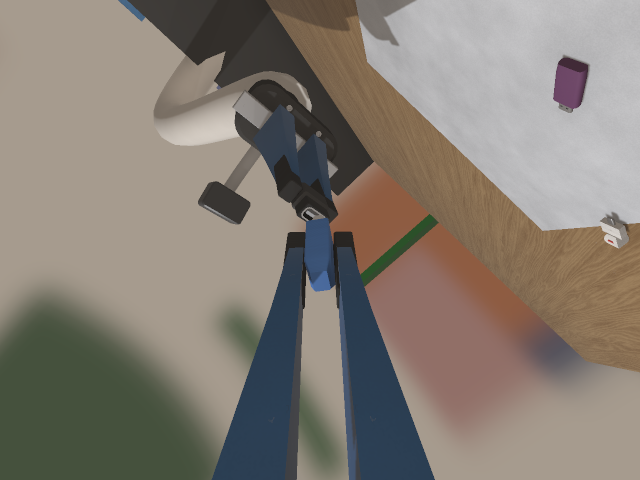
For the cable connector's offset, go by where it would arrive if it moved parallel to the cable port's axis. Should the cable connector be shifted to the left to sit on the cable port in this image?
Yes
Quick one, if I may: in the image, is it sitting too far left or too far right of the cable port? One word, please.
right
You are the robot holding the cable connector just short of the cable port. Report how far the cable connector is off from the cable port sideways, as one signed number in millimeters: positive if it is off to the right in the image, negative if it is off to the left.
+2.0 mm
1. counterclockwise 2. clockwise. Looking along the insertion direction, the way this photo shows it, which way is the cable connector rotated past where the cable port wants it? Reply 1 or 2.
2
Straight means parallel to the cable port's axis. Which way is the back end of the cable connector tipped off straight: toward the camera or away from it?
The back end is tipped toward the camera.
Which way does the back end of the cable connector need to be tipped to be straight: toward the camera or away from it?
The back end needs to be tipped away from the camera.
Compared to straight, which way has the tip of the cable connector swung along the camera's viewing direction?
Away from the camera
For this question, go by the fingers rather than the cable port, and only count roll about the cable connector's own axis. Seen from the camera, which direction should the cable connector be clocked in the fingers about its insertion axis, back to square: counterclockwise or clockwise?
clockwise
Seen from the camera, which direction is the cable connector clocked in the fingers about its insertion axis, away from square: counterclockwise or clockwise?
counterclockwise
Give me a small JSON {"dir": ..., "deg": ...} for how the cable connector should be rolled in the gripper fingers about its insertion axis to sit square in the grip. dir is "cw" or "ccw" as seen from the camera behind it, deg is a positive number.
{"dir": "cw", "deg": 10}
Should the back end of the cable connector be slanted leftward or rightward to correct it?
It should be slanted rightward.
